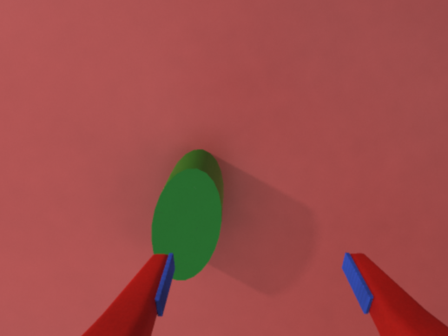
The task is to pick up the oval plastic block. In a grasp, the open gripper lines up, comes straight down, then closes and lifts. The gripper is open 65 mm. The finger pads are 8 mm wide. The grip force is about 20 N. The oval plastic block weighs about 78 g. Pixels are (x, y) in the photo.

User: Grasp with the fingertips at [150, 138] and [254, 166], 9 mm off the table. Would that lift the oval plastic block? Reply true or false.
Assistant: false
